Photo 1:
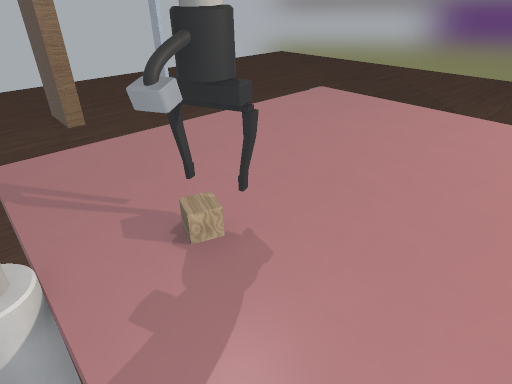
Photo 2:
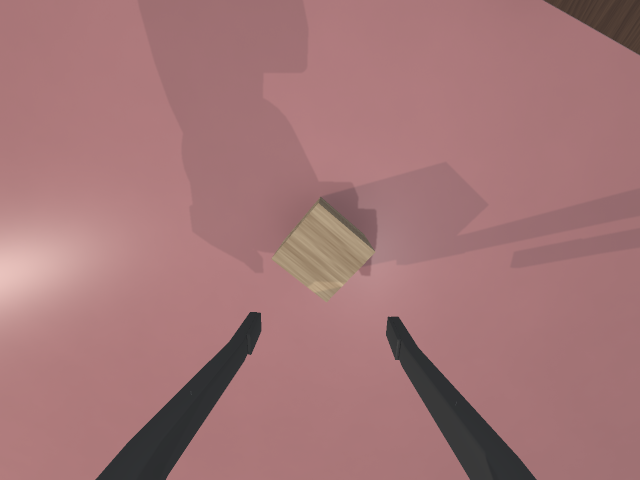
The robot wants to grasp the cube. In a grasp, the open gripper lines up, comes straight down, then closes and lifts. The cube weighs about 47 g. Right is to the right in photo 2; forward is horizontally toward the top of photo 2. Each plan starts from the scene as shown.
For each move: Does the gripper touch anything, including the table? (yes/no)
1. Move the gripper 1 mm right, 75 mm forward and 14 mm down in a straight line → no
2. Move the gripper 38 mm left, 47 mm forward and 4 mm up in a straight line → no
